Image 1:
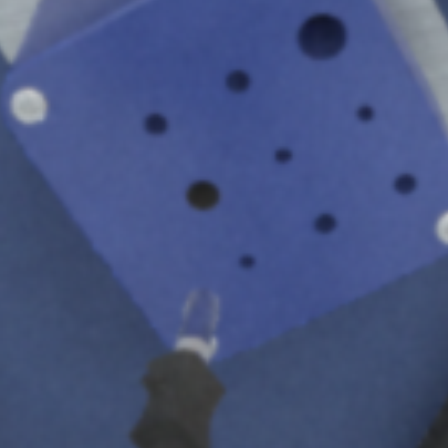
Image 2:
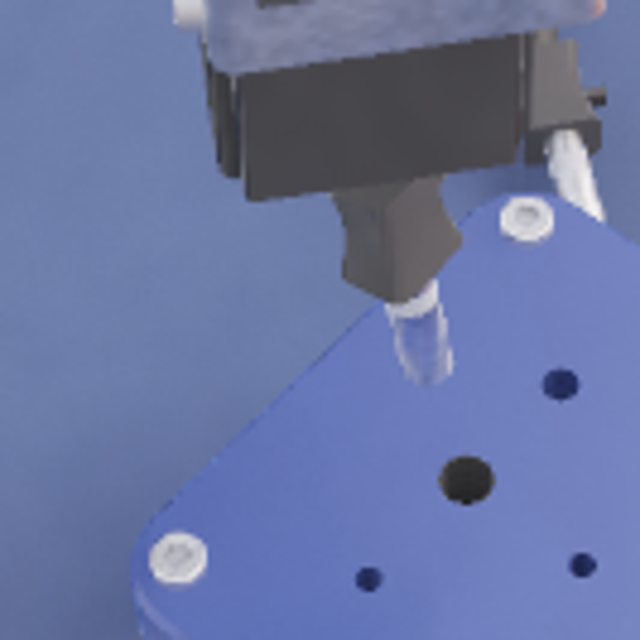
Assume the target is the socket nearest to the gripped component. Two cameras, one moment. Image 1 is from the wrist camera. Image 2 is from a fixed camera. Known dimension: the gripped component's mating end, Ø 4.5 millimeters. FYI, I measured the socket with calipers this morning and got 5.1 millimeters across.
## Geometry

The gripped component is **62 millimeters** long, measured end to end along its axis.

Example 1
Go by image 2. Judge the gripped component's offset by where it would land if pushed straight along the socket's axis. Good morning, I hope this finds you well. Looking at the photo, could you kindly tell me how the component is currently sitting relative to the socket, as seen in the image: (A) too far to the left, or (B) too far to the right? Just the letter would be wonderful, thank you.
A
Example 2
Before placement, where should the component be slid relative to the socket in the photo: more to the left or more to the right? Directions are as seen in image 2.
It should be slid more to the right.
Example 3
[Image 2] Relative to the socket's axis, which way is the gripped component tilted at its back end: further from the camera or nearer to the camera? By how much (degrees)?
5° further
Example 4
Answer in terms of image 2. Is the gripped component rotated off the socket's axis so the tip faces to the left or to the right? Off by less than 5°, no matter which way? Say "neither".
right
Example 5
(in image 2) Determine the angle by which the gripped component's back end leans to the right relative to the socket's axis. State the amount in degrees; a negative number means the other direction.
-8
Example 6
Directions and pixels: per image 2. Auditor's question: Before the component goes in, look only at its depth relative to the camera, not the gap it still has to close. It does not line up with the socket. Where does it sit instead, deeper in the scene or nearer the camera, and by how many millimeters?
Nearer the camera, 1.5 mm
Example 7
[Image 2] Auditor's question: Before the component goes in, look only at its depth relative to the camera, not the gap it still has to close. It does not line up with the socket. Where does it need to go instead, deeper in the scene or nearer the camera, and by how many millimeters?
Deeper in the scene, 1.5 mm
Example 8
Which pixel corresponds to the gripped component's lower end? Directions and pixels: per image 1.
[203, 300]
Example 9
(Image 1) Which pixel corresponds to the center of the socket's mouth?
[202, 195]
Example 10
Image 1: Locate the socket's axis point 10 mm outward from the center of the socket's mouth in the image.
[202, 231]
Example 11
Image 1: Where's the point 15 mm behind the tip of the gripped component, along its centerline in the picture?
[186, 379]
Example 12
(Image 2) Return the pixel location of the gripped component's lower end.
[428, 366]
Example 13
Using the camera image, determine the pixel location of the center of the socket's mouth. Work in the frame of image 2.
[466, 479]
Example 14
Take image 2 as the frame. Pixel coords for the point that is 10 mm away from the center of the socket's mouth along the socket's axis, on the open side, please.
[466, 423]
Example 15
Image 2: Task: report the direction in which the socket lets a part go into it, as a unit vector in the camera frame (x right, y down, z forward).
[0.04, 0.55, 0.83]
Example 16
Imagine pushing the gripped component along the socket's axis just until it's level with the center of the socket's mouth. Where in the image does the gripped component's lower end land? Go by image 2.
[430, 493]
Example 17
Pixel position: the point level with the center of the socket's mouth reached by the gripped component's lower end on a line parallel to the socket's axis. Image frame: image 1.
[204, 216]
